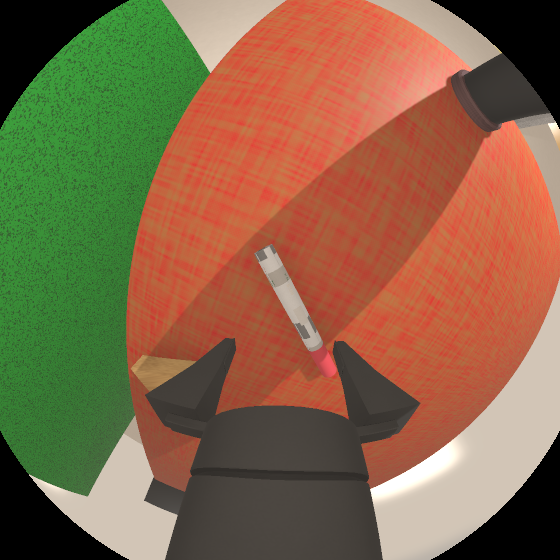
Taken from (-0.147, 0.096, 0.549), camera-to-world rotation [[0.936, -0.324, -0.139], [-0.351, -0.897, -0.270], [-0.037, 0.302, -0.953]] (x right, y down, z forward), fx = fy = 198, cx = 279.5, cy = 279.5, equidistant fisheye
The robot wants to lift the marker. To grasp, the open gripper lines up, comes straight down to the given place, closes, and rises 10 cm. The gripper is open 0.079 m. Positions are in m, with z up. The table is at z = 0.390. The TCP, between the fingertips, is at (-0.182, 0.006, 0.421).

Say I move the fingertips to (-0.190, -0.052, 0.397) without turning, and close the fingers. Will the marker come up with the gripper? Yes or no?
No

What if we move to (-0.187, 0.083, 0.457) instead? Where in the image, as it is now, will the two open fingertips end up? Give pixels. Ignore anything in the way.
(158, 272) and (300, 274)

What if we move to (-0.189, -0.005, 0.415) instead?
(236, 351) and (327, 353)

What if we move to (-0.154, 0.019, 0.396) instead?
(265, 307) and (354, 308)
